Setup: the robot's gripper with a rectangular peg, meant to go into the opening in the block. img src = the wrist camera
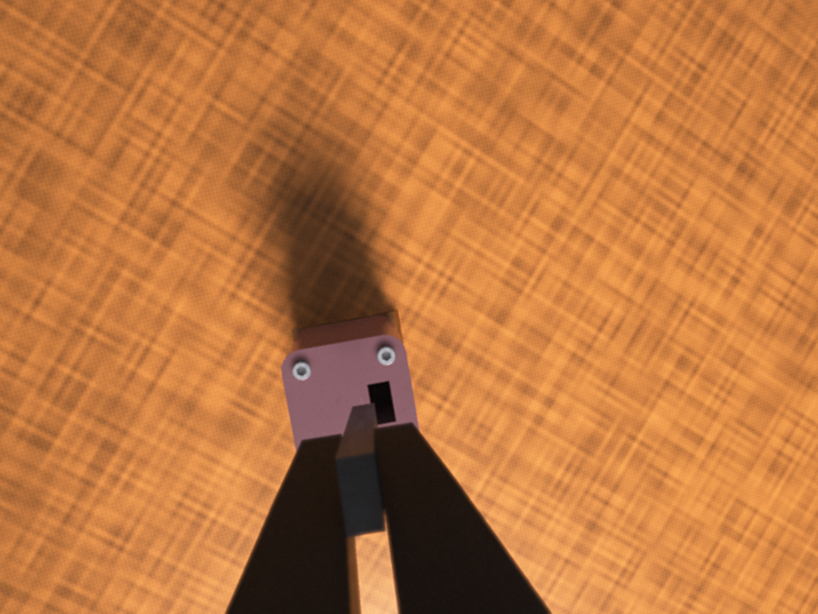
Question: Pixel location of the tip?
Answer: (366, 426)
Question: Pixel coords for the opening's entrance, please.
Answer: (381, 403)
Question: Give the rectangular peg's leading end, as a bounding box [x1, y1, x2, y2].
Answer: [352, 402, 380, 450]
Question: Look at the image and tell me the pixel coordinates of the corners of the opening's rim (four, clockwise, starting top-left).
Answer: (366, 384), (389, 380), (396, 421), (374, 425)
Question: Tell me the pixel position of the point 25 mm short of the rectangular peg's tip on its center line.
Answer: (365, 441)
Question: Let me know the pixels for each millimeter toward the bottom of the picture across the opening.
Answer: 3.6
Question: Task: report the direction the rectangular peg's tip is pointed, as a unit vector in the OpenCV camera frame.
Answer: [-0.05, 0.05, 1.00]
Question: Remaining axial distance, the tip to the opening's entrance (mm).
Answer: Unclear from nearly end-on: probably 13 to 33 mm. A look from the side would settle it.
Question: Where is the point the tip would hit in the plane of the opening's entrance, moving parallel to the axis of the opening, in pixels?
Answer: (365, 406)
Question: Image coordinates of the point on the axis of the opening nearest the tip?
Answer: (385, 423)
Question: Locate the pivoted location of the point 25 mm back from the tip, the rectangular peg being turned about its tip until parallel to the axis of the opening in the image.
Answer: (369, 457)
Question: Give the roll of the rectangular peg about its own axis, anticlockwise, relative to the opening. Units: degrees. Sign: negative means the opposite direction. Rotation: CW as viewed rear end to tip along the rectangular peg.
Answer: -1
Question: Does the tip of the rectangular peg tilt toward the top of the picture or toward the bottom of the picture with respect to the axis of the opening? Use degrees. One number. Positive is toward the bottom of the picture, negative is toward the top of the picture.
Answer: 8
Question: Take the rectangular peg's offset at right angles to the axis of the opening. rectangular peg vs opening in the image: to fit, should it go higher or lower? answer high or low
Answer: high
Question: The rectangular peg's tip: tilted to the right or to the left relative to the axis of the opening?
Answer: right
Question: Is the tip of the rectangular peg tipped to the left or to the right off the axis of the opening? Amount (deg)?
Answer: 2 degrees right
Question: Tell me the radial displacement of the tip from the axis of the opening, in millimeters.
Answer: 4.6
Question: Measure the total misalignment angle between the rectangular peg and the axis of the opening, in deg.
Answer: 8
